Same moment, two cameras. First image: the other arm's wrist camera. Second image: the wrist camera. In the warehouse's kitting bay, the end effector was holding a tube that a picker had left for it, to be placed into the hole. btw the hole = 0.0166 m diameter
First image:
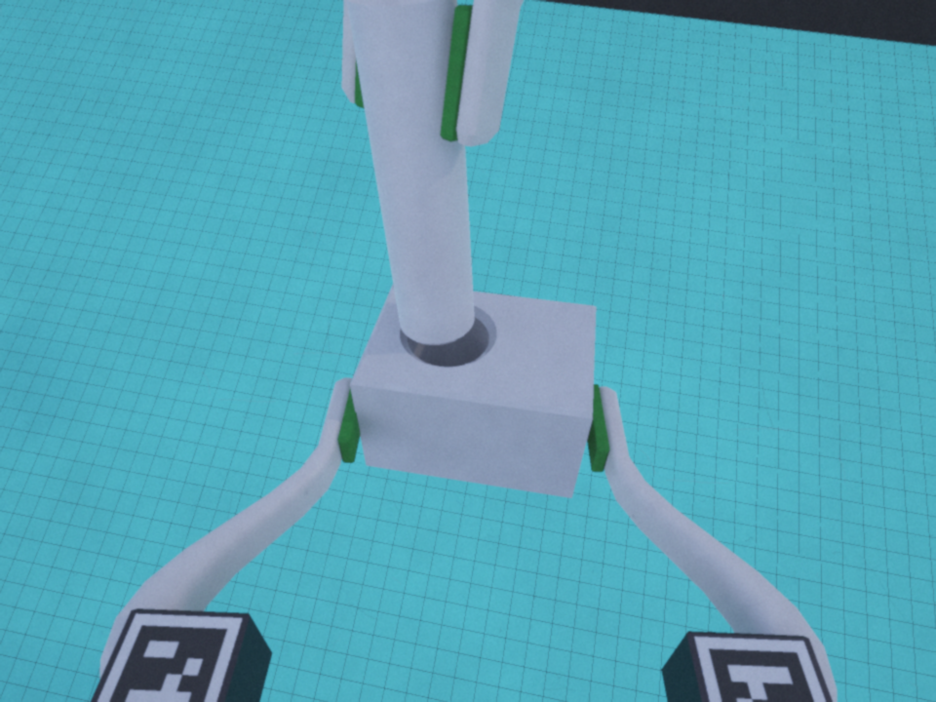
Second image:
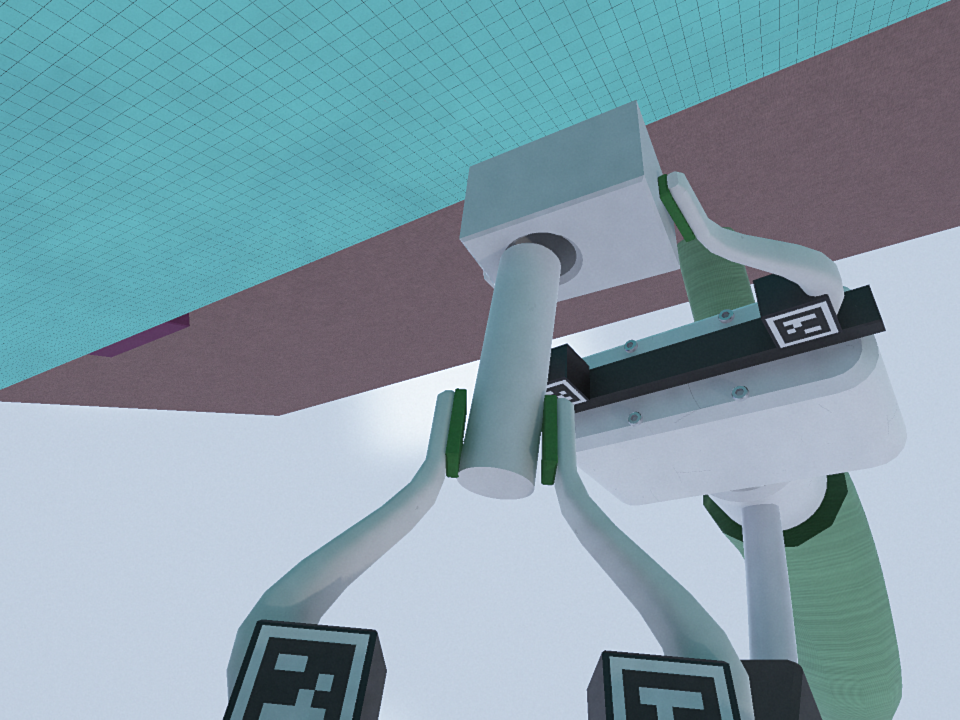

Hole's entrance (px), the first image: (448, 332)
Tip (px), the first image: (437, 323)
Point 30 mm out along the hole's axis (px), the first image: (445, 199)
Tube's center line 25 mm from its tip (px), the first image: (425, 212)
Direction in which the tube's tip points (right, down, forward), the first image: [0.05, 0.74, 0.67]
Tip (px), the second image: (530, 262)
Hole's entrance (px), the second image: (542, 261)
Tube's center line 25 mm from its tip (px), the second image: (517, 344)
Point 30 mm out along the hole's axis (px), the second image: (538, 363)
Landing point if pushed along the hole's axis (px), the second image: (530, 260)
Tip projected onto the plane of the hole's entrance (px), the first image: (437, 325)
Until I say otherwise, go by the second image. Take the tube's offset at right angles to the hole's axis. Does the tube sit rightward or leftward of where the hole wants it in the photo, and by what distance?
Leftward, 2.9 mm
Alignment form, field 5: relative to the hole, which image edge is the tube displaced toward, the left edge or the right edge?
Left edge
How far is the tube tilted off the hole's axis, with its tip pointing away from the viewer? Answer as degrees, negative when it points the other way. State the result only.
0.6
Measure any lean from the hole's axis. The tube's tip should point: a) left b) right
a
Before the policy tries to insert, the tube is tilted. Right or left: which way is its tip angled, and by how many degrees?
Right, 4.6 degrees
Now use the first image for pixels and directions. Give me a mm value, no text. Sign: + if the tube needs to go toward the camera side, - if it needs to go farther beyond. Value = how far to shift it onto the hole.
2.0
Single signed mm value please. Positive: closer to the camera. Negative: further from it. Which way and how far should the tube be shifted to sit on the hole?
2.0
